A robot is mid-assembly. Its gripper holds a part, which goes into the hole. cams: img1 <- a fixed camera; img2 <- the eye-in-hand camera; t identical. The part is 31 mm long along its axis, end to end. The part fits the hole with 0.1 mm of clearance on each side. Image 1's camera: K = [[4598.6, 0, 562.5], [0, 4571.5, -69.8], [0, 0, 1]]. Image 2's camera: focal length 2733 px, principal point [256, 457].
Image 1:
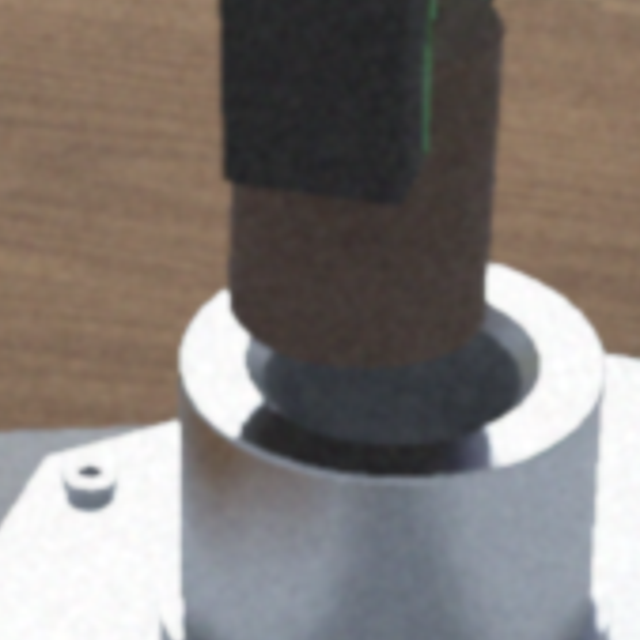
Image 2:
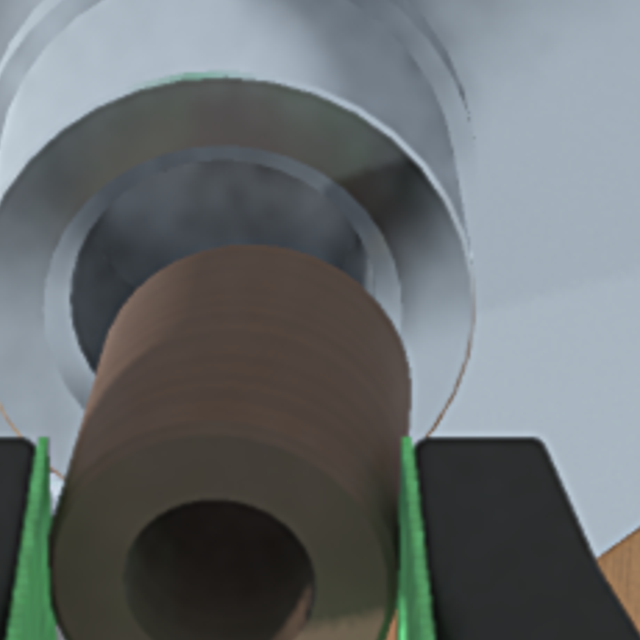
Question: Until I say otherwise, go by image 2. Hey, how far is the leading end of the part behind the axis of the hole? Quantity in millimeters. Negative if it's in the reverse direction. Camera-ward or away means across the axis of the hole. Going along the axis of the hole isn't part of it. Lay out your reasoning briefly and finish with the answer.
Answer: Image 2: leading end at [255, 388], hole at [222, 313]
Image 1: leading end at [356, 305], hole at [393, 359]
Let g be the gap along the axis, d the offset away from image 2's camera, and s the offset to the right in image 2
s ≈ 2.7 mm
In image 2 it looks 5.9 mm out along the axis: 0.42 g + 0.91 d - 0.01 s = 5.9
In image 1 it looks 5.1 mm out along the axis: 0.84 g + 0.12 d - 0.53 s = 5.1
Solving: g = 7.3 mm, d = 3.1 mm
Answer: 3.1
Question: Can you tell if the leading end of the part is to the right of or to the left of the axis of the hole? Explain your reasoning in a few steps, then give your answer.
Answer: Leading end at [255, 388], hole at [222, 313]
Gap along the axis ≈ 7.3 mm
Pushed straight in, it lands at [255, 348]
Its miss has a component of 33.0 px to the right
Scale that way ≈ 12.27 px/mm
Offset = 33.0 / 12.27 = 2.7 mm
Answer: right
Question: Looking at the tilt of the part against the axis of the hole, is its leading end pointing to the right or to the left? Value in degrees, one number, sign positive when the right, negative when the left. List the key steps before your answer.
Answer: Leading end at [255, 388]
30 mm back along its center line: [220, 579]
If it were straight, that would be at [255, 580]
The difference has a component of 34.8 px to the left
At about 14.34 px/mm, that's 34.8 / 14.34 = 2.4 mm
Its tail end leans asin(2.4 / 30) = 5° that way, so its leading end points to the right
Answer: 5
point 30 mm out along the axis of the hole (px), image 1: [402, 91]
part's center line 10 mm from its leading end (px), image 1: [361, 212]
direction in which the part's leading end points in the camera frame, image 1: [-0.06, 0.92, 0.39]
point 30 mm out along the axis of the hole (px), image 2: [218, 490]
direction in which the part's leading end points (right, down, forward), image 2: [0.08, -0.47, 0.88]
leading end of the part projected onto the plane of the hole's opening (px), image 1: [354, 369]
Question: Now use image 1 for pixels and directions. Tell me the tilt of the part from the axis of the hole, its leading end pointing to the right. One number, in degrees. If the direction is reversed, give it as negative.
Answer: -1
